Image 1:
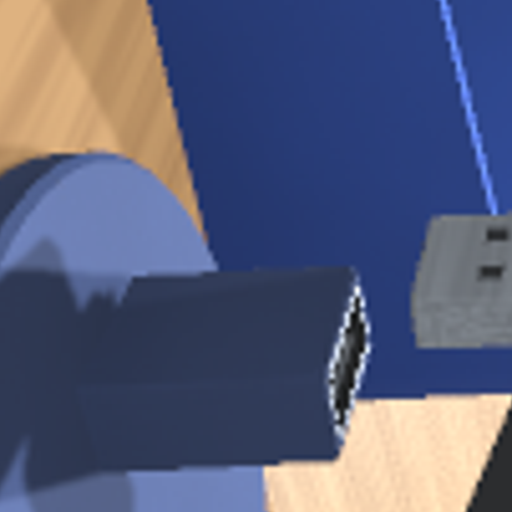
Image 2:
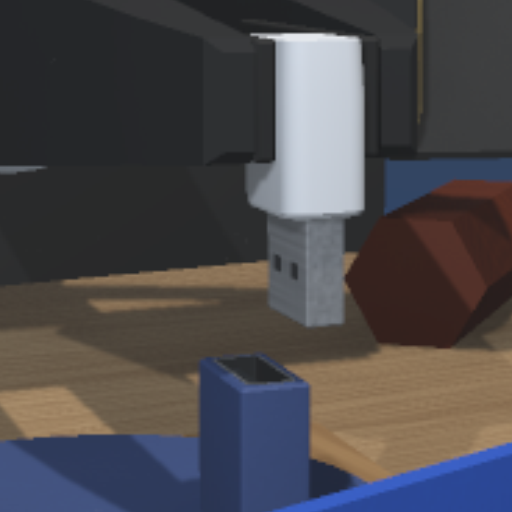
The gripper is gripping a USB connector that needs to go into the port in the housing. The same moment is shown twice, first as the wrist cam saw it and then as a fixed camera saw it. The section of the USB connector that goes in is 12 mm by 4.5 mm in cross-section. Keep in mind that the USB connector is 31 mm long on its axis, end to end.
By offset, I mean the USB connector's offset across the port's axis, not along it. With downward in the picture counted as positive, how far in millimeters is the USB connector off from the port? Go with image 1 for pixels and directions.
-5.8 mm
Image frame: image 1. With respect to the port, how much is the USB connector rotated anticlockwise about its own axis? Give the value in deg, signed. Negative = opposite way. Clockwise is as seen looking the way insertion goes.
1
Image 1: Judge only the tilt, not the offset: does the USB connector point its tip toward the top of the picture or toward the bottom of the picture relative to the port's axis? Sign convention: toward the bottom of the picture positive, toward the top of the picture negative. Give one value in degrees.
-1
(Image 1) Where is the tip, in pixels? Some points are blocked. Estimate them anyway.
x=423, y=281
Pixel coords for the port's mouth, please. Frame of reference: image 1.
x=348, y=360
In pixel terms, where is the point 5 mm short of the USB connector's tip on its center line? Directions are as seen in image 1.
x=488, y=278
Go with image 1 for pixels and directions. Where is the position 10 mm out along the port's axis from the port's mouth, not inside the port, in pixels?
x=478, y=353
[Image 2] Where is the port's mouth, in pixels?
x=253, y=369
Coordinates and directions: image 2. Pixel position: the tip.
x=305, y=316
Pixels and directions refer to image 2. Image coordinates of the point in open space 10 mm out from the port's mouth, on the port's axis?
x=253, y=281
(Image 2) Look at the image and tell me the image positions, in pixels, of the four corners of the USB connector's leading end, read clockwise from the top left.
x=267, y=307, x=304, y=304, x=345, y=325, x=306, y=328
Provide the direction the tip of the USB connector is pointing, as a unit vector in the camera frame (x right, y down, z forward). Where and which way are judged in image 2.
[0.00, 0.99, 0.11]
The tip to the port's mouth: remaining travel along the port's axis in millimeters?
6.2 mm
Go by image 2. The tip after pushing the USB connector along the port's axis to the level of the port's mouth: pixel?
x=305, y=370
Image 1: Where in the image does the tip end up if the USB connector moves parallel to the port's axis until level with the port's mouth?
x=343, y=285
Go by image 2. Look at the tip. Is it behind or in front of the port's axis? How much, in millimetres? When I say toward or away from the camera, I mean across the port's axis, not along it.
In front, 0.6 mm
